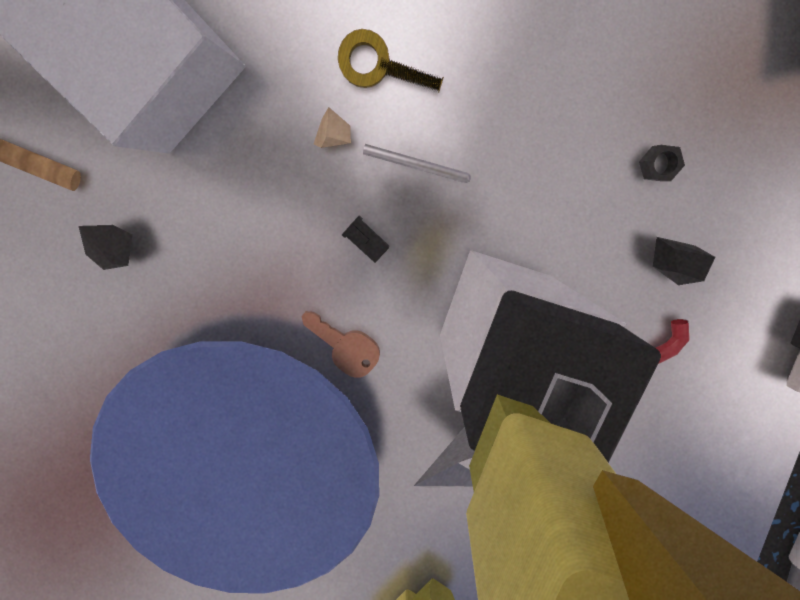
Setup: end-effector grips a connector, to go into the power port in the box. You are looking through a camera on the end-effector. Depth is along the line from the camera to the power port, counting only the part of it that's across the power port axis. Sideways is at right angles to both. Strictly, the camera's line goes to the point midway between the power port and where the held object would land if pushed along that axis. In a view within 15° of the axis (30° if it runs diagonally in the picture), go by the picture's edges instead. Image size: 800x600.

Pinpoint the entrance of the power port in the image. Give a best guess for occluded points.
[569, 418]
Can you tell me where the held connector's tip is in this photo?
[512, 439]
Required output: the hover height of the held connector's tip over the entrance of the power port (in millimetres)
10.1 mm
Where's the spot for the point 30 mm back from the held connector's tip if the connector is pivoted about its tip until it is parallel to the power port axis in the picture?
[556, 549]
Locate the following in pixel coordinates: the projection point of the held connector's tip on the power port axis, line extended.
[586, 442]
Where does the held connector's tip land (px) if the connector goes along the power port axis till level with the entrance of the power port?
[502, 416]
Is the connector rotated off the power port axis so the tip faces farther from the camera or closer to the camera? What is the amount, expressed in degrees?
Farther, 4.3 deg
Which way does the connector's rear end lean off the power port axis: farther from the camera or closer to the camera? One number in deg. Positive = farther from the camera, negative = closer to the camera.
-4.3
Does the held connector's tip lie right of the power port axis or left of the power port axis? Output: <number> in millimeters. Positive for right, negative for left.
-13.8
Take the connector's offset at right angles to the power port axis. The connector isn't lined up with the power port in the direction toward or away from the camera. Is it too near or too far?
Too near
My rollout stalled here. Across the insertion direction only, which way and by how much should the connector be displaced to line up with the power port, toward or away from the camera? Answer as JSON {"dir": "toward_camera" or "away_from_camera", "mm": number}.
{"dir": "away_from_camera", "mm": 8.4}
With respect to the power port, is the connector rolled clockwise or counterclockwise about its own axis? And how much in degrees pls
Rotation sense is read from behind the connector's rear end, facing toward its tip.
Clockwise, 0.3 deg
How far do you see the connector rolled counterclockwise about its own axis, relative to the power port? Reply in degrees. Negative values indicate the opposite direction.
-0.3
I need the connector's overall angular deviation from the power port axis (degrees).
4.3 deg
